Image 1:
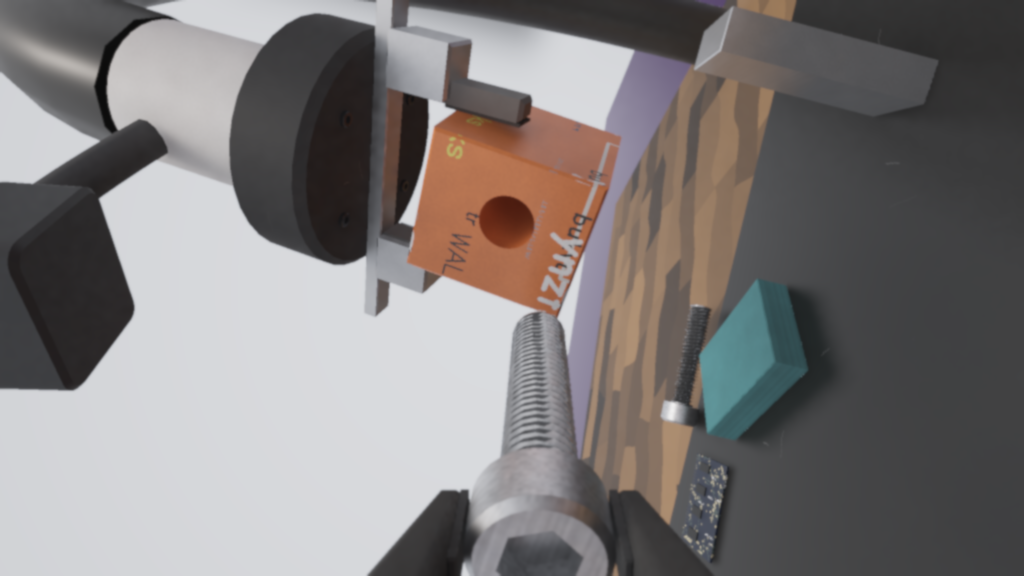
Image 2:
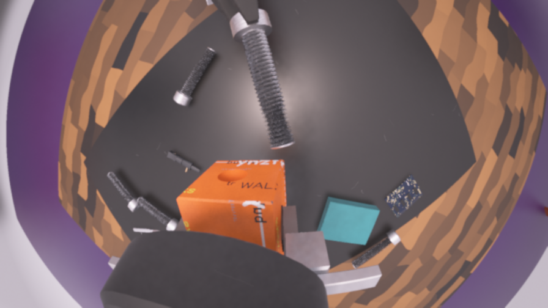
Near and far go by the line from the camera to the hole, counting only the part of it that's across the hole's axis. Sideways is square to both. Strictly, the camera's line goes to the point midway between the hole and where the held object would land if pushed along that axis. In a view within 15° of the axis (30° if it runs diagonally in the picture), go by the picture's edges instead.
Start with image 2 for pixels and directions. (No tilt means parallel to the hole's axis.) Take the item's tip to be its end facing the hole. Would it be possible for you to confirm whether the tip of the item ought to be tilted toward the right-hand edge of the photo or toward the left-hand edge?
It ought to be tilted toward the left-hand edge.

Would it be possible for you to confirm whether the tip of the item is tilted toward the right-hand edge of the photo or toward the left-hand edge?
It is tilted toward the right-hand edge.

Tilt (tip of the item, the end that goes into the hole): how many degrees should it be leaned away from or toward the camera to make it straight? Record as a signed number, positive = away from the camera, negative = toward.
10°

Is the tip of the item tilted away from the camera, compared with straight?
No

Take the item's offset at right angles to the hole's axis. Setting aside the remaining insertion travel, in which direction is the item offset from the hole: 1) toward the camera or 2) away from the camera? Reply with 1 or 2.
2

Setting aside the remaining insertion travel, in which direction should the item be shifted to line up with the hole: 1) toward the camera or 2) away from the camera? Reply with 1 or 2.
1

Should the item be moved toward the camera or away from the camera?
toward the camera

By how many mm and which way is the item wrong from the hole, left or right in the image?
30.5 mm right

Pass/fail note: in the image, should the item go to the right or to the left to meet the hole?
To the left

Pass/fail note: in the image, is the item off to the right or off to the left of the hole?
Off to the right
